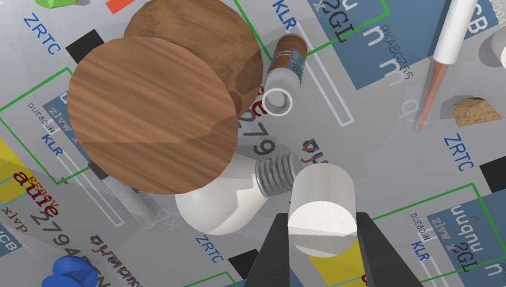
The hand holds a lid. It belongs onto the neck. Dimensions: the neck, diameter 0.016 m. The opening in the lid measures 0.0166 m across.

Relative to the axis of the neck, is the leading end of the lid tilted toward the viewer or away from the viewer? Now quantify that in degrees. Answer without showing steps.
3 degrees away
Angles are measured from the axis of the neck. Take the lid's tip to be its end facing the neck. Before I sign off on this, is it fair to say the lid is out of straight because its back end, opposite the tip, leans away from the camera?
No
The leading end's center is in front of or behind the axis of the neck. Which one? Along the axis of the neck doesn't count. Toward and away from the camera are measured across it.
In front
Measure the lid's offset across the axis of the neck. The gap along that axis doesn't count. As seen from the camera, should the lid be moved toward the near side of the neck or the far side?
far
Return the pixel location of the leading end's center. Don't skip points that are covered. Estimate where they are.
(323,189)
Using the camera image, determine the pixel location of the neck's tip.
(277,102)
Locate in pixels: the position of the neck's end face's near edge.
(279,88)
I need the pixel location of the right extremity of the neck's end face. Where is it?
(292,105)
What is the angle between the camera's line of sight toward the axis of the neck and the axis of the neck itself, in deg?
26
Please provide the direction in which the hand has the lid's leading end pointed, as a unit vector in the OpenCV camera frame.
[0.14, -0.45, 0.88]
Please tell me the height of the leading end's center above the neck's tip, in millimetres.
88.0
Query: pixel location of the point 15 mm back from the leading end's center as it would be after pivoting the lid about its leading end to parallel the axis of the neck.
(321,215)
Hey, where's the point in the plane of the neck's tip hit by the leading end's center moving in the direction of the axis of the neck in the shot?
(330,86)
